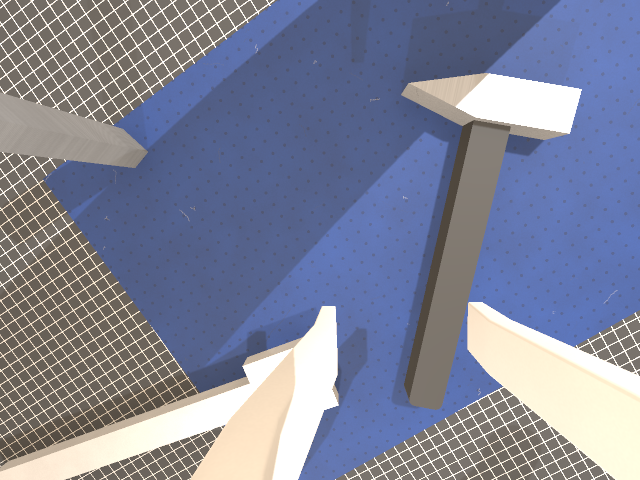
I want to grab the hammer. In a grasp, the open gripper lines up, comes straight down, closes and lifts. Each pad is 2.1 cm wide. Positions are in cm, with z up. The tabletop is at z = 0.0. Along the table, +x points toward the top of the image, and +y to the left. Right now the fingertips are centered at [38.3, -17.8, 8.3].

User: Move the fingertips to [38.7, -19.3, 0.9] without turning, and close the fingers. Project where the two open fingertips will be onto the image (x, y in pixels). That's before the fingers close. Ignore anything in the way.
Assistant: [360, 279] and [449, 276]

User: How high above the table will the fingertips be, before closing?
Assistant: 0.9 cm

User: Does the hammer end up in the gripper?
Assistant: No.

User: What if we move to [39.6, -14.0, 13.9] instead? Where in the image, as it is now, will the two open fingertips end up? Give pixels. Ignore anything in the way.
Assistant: [197, 360] and [402, 356]

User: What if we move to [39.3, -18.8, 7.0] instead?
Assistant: [358, 299] and [480, 296]
